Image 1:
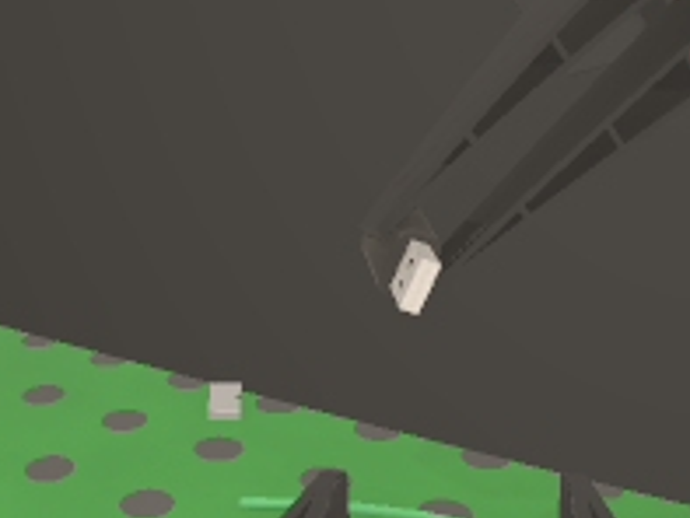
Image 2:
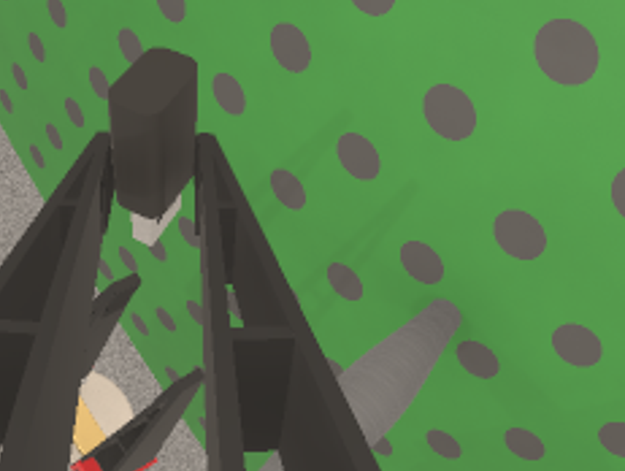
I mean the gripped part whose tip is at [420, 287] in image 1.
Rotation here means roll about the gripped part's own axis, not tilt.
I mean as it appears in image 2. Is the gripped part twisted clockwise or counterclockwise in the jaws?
clockwise

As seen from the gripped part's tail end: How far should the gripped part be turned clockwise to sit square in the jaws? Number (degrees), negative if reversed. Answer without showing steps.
-29

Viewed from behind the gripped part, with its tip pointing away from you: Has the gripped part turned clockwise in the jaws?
yes

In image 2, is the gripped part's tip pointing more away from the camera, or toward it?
away
